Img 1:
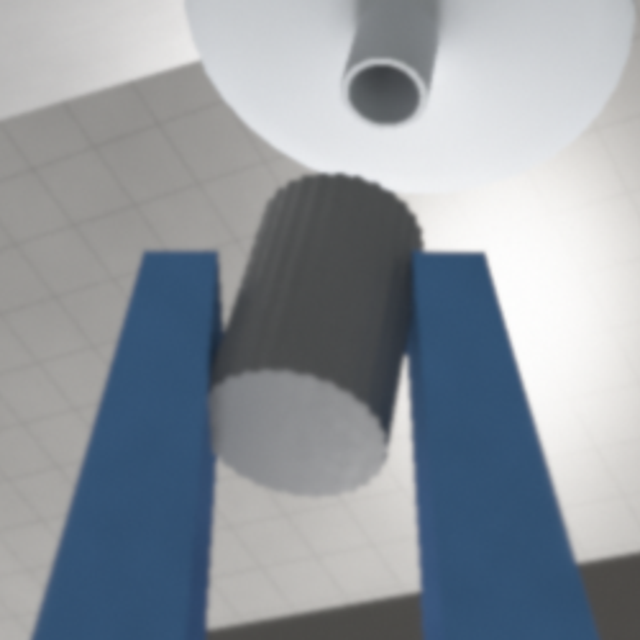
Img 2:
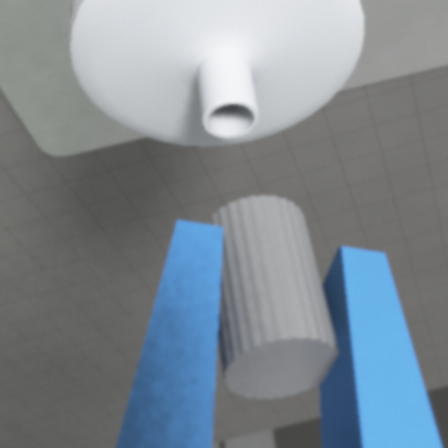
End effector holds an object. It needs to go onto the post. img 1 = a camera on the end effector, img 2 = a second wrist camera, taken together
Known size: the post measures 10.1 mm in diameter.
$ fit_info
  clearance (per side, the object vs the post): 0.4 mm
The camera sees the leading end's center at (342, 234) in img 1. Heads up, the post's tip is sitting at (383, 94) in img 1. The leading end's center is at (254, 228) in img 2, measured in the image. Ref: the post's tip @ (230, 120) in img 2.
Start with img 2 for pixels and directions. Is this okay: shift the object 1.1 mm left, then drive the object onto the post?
No. Tilt the object's rear end 3 degrees farther from the camera, pivoting on its leading end. Then make that move, and push it straight on.
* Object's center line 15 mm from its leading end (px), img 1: (313, 350)
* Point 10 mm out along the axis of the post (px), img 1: (371, 147)
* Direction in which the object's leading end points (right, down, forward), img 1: [0.19, -0.58, 0.79]
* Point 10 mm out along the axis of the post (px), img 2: (237, 163)
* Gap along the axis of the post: 23.8 mm
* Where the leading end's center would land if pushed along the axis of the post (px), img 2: (237, 117)
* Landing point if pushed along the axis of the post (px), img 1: (375, 98)
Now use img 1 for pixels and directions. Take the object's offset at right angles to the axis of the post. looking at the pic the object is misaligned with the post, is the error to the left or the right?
to the left
